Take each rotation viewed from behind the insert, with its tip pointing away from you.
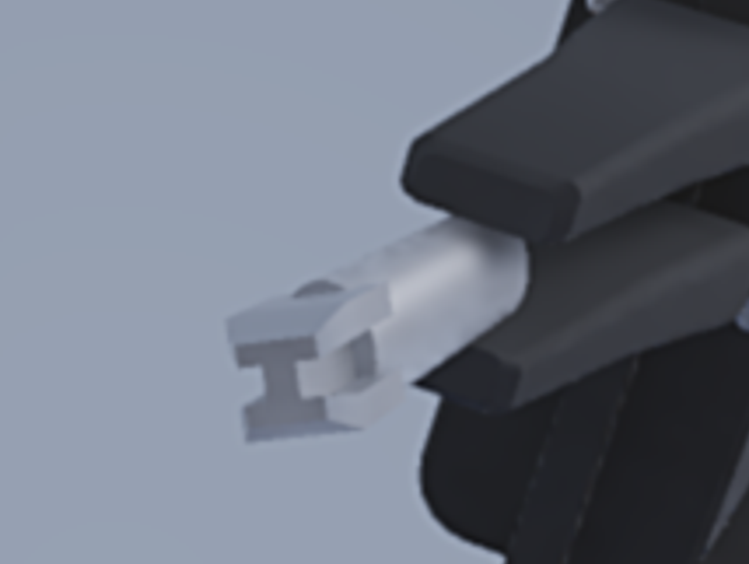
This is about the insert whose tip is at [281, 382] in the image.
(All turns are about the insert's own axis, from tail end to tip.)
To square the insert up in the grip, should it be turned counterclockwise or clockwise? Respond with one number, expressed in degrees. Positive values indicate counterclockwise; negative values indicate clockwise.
26
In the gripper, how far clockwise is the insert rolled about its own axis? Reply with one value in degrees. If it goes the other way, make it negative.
26
